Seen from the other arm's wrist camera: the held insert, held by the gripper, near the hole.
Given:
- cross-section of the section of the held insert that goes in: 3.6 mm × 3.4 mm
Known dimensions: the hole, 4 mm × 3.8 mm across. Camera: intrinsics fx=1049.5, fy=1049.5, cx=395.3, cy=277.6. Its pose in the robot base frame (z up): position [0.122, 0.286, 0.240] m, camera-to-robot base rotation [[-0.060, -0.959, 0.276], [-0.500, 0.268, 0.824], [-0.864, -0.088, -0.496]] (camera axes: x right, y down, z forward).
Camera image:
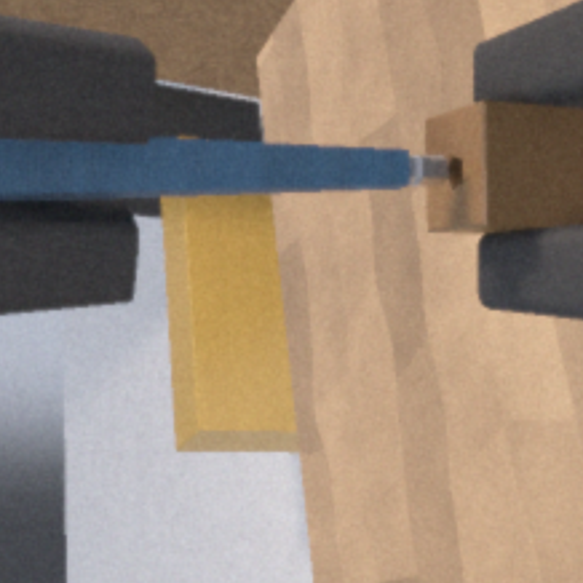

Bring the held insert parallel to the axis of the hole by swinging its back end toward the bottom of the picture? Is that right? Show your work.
Tip at (444, 169)
30 mm back along its center line: (180, 168)
If it were straight, that would be at (192, 157)
The difference has a component of 11.2 px toward the bottom of the picture
At about 9.58 px/mm, that's 11.2 / 9.58 = 1.2 mm
Its back end leans asin(1.2 / 30) = 2° that way, so its tip points toward the top of the picture
=> no

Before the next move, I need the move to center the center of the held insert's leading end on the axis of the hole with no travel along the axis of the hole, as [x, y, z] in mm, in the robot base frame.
[0.2, 1.1, 0.0]

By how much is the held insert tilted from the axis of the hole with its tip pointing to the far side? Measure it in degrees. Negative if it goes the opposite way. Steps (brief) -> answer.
If it were straight, the held insert would be seen about 59° from end-on
It's seen about 72° from end-on
Its back end leans 72 - 59 = 13° to the far side, so its tip points to the near side
=> -13

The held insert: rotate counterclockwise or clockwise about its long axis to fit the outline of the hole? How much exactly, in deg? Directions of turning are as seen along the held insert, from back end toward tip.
Unclear from this view: probably between 6° clockwise and 33° counterclockwise. A closer look or another angle would help.

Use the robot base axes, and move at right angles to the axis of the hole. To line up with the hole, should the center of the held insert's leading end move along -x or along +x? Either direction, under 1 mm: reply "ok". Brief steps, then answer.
Move toward the bottom of the picture ≈ 0.2 mm, along [-0.92, 0.38, -0.10]
Move to the far side ≈ 1.1 mm, along [0.38, 0.93, -0.01]
x: 0.2 × -0.92 + 1.1 × 0.38 = 0.2 mm
=> ok
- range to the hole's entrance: 12.4 cm
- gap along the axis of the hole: 2.1 mm
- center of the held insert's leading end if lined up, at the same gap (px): (439, 171)
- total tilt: 14°
